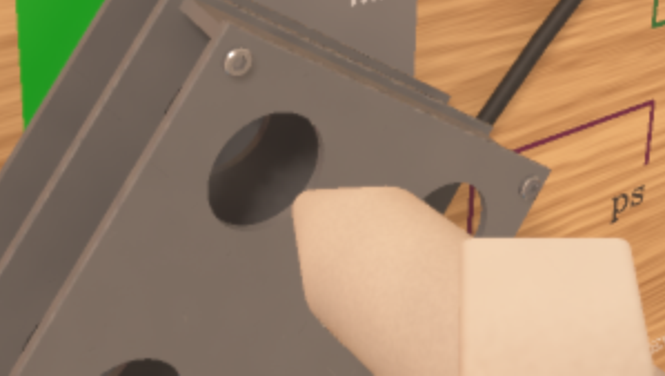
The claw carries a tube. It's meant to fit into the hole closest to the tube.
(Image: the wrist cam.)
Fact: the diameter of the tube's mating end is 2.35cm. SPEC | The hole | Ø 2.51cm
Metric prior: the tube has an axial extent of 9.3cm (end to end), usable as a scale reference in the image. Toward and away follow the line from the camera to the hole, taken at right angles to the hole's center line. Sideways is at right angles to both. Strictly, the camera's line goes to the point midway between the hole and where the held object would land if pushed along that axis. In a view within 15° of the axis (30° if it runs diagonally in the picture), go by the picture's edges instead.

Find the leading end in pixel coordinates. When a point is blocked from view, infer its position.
(307, 206)

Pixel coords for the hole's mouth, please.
(267, 171)

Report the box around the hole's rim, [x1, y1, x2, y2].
[207, 112, 324, 230]

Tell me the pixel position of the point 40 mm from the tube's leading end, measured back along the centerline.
(436, 314)

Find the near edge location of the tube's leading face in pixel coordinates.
(297, 196)

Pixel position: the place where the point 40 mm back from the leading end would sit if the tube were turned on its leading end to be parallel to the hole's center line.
(440, 343)

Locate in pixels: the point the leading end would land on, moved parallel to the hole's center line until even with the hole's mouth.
(242, 139)

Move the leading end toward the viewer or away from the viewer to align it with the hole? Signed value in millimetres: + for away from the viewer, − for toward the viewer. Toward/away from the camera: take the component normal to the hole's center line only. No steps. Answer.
10.2

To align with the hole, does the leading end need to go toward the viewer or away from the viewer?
Away

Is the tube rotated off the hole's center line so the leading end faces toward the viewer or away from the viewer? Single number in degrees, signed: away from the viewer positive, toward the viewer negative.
6

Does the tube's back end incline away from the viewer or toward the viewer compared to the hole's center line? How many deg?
Toward, 6°
